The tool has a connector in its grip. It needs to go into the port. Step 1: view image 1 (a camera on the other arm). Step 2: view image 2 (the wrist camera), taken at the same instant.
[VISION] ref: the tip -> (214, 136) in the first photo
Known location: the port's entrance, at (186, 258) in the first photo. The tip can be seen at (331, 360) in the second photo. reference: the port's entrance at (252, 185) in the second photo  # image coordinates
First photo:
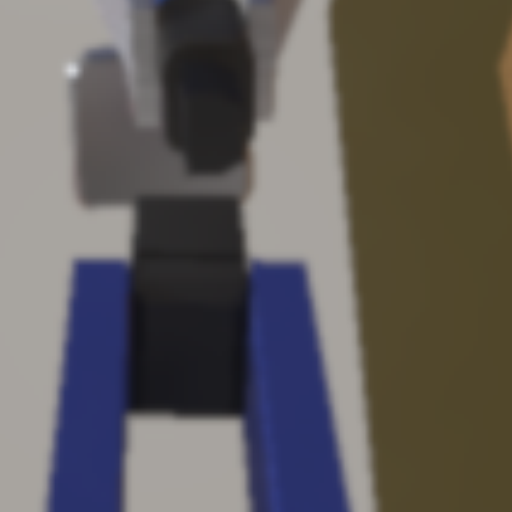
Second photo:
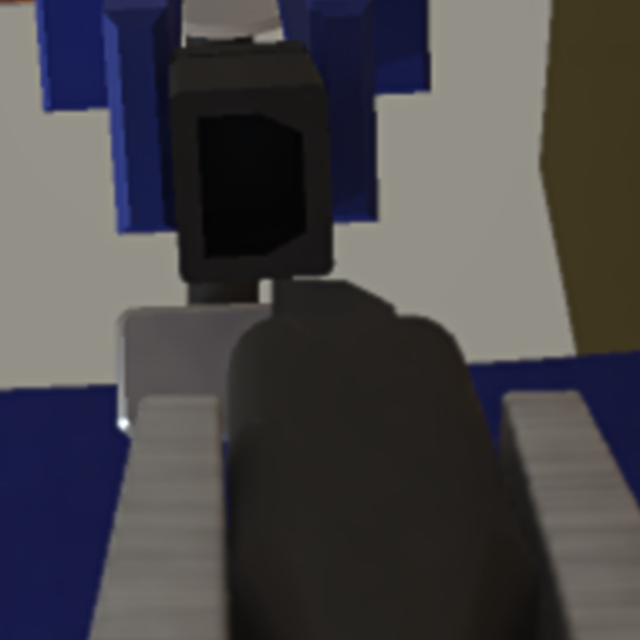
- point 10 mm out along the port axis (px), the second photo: (257, 213)

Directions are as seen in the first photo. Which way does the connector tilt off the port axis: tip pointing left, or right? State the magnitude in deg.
right, 2 degrees

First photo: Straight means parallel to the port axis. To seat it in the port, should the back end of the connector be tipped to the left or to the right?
right
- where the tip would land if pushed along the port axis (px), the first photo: (220, 212)

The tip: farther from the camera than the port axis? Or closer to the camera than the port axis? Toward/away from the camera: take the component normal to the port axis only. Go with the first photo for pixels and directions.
closer

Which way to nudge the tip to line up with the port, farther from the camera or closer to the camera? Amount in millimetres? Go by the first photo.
farther, 5.9 mm
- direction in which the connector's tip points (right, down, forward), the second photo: [0.03, -0.18, 0.98]
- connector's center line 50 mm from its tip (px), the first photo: (199, 39)
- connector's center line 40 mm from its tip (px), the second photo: (367, 620)
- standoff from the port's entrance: 29.6 mm
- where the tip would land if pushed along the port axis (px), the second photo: (303, 253)
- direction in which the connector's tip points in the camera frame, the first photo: [0.01, 0.44, -0.90]
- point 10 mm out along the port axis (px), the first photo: (186, 228)

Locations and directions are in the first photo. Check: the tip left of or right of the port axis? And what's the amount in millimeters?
right, 4.5 mm

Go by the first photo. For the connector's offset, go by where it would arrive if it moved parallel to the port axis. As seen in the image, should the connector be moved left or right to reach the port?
Left

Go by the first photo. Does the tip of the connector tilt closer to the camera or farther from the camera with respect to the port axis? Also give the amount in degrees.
farther, 2 degrees

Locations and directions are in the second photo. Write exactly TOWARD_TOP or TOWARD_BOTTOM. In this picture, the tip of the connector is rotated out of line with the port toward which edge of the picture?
TOWARD_TOP

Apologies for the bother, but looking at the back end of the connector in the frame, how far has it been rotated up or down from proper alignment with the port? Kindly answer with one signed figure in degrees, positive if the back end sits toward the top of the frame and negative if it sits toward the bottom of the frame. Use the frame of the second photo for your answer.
-2°
